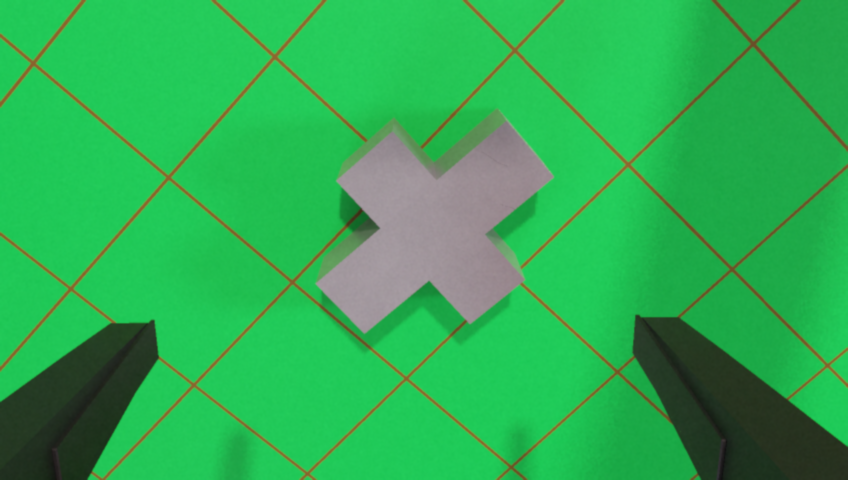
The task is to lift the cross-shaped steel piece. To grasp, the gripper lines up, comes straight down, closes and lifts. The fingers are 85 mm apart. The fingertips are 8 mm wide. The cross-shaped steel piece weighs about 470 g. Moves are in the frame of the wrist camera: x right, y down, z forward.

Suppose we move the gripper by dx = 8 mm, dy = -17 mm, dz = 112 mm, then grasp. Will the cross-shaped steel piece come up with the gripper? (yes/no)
yes

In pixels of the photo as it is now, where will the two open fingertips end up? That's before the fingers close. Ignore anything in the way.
(298, 242) and (567, 240)

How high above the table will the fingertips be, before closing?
8 mm

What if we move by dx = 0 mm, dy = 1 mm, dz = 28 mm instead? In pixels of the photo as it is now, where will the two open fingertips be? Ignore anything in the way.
(203, 329) and (601, 325)

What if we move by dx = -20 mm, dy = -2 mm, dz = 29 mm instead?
(107, 311) and (504, 307)

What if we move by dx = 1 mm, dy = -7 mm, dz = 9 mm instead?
(176, 294) and (625, 289)

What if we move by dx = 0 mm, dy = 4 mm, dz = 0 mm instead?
(157, 362) and (633, 356)

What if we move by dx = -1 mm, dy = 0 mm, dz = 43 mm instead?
(213, 314) and (581, 310)

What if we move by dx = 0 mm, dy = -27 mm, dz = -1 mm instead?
(154, 184) and (635, 180)

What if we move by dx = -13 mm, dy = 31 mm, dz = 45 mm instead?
(165, 447) and (528, 443)
